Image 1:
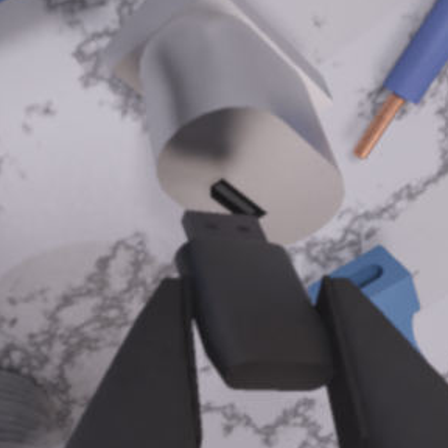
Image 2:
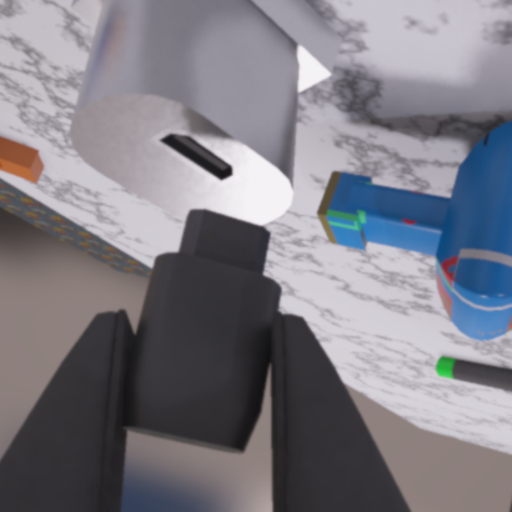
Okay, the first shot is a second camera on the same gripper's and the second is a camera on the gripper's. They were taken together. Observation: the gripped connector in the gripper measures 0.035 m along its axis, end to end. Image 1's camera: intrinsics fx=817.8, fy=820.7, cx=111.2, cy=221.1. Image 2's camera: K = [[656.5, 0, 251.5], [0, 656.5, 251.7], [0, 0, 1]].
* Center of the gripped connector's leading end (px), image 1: (216, 221)
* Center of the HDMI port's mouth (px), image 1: (235, 202)
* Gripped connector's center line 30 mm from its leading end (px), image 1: (269, 349)
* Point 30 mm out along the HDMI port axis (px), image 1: (268, 329)
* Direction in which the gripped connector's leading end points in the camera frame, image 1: [-0.17, -0.65, 0.74]
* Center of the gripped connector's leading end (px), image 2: (230, 221)
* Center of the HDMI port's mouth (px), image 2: (201, 156)
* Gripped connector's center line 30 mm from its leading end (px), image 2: (192, 403)
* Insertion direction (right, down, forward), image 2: [0.08, -0.88, 0.47]
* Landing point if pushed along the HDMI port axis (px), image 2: (235, 175)
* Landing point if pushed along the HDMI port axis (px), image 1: (208, 186)

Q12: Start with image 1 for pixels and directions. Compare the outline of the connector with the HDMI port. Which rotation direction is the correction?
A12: Clockwise

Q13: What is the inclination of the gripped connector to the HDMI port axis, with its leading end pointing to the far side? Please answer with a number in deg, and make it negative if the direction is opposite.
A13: 3

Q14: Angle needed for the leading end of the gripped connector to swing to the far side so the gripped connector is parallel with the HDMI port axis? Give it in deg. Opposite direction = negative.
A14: -3

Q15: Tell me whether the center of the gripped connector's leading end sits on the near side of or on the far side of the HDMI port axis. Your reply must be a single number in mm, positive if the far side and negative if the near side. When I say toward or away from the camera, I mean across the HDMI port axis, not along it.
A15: -6.0

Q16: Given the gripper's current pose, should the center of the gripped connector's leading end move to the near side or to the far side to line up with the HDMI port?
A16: Far side

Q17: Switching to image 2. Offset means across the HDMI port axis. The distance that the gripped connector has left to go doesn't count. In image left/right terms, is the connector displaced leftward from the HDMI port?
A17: No

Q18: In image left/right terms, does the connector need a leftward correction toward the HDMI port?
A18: Yes
